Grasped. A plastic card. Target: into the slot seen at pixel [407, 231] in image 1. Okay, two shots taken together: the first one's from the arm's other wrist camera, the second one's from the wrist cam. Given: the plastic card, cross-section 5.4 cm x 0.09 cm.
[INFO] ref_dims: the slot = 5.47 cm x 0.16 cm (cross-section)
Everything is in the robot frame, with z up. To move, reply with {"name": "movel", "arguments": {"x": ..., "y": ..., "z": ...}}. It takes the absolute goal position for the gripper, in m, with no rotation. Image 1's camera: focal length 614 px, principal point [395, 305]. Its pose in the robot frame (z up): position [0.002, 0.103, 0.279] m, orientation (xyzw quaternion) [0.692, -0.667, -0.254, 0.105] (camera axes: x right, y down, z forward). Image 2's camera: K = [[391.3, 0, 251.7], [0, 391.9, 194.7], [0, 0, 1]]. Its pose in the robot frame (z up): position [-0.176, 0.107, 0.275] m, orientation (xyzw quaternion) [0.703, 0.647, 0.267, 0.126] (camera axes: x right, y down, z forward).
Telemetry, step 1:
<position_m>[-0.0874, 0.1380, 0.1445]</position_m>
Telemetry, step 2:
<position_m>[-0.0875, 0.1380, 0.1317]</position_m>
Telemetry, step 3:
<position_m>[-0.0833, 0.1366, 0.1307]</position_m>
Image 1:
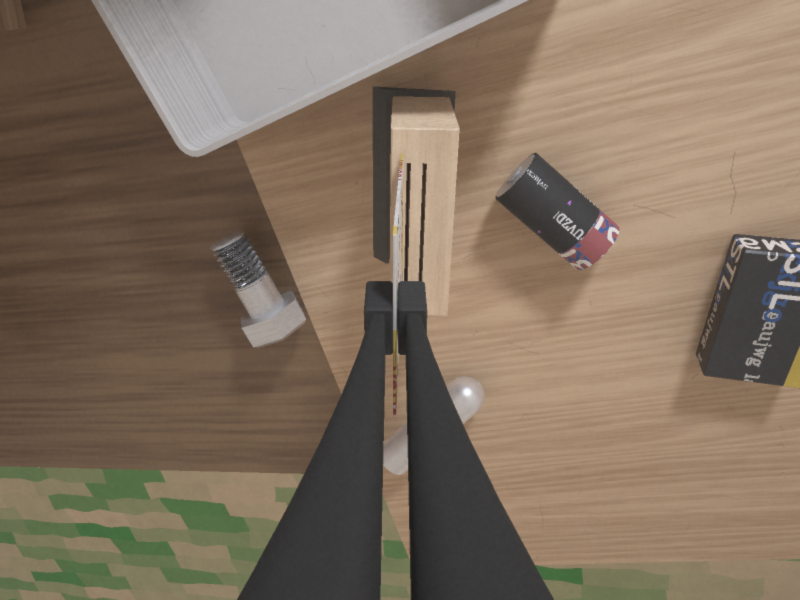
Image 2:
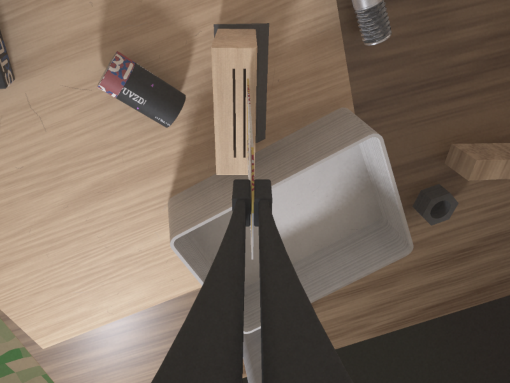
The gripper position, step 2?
[-0.0875, 0.1380, 0.1317]
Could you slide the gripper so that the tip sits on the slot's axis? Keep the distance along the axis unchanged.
{"name": "movel", "arguments": {"x": -0.0874, "y": 0.1346, "z": 0.1303}}
